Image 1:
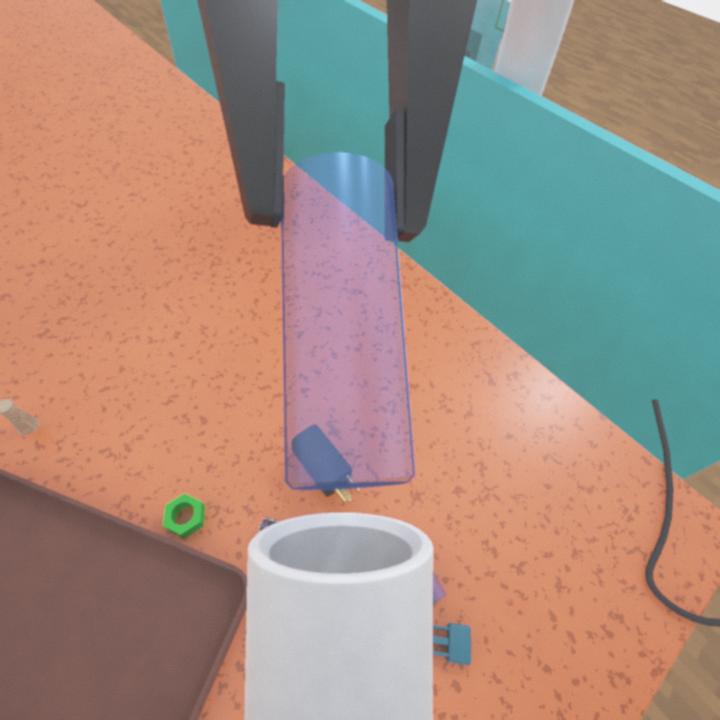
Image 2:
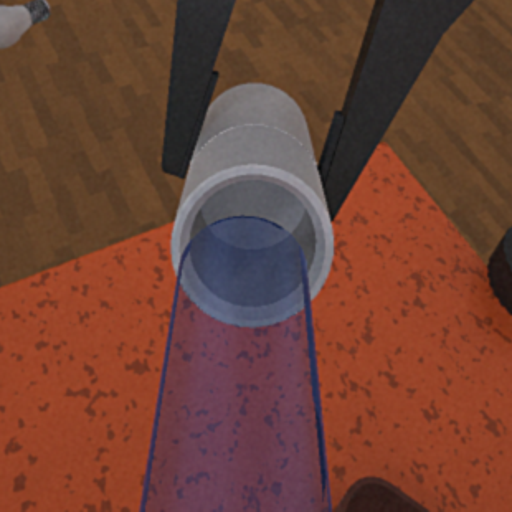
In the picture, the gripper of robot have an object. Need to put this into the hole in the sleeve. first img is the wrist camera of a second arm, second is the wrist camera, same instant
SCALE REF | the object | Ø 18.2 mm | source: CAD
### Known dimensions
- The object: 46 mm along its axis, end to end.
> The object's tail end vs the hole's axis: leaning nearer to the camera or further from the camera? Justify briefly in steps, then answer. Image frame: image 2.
If it were straight, the object would be seen about 26° from end-on
It's seen about 36° from end-on
Its tail end leans 36 - 26 = 10° further from the camera, so its tip points nearer to the camera
Answer: further
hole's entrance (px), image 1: [341, 538]
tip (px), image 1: [350, 485]
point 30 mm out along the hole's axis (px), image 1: [343, 320]
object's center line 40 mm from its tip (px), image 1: [338, 224]
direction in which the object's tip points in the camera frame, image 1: [0.05, 0.97, -0.22]
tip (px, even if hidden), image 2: [243, 269]
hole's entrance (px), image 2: [252, 247]
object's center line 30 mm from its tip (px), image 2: [237, 465]
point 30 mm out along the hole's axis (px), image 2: [251, 369]
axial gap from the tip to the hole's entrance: 7.2 mm
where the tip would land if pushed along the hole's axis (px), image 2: [244, 247]
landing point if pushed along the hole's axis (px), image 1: [350, 537]
